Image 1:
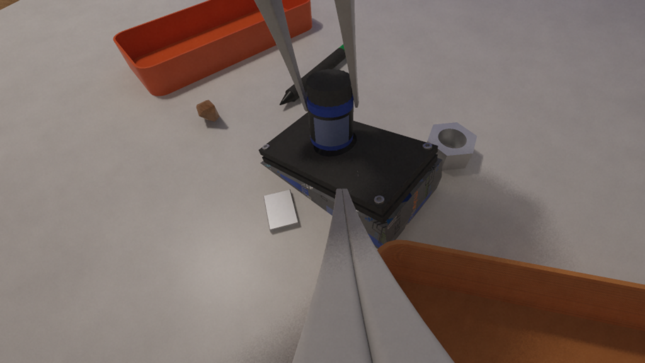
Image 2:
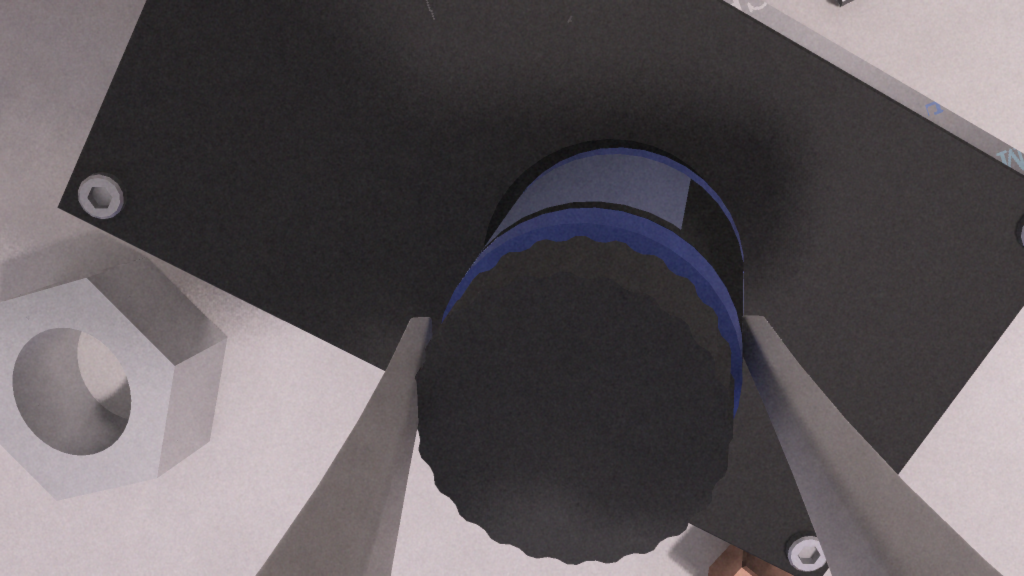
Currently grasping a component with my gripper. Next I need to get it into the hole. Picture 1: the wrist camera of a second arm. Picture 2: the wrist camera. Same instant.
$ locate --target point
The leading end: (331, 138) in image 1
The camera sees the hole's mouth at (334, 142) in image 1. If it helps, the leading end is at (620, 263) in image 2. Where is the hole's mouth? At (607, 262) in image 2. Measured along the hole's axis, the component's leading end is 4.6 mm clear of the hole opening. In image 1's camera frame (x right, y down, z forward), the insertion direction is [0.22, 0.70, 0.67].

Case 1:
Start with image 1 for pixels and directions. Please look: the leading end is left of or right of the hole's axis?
Left

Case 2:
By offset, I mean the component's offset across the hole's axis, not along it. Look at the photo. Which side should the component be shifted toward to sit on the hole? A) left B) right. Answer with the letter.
B

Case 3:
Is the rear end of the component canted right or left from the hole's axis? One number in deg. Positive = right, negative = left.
10

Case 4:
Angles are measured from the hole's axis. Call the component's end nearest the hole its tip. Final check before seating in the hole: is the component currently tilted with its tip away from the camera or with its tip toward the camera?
It is tilted with its tip 3° away from the camera.

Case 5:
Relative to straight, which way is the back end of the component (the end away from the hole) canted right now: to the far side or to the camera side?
Camera side

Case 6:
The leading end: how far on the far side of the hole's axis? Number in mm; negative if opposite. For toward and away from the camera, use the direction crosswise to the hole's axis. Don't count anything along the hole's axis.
-1
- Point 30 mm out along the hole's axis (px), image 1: (327, 111)
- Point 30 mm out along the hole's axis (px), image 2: (623, 336)
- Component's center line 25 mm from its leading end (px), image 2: (600, 326)
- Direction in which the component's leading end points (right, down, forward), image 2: [0.19, -0.34, 0.92]
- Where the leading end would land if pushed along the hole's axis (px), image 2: (618, 253)
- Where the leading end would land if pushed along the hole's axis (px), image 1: (332, 143)
